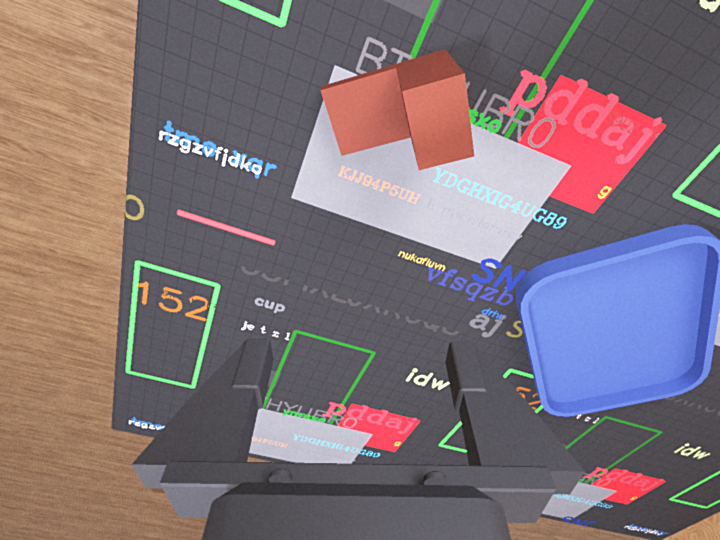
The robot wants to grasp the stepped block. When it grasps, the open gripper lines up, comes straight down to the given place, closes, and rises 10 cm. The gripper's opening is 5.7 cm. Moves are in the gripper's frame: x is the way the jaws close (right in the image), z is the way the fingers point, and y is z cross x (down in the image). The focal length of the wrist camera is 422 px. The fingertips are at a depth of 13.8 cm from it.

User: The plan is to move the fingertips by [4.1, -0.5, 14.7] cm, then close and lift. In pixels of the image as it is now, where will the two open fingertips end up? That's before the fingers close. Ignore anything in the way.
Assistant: [382, 159] and [478, 161]

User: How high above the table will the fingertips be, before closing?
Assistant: 4.9 cm

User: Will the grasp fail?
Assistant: Yes

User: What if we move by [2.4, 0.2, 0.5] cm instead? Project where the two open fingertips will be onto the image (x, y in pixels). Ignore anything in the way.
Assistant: [347, 344] and [516, 346]

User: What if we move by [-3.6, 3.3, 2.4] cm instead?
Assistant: [205, 358] and [341, 360]

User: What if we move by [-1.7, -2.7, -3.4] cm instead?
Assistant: [158, 382] and [412, 385]

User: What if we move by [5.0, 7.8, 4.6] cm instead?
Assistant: [400, 386] and [508, 388]
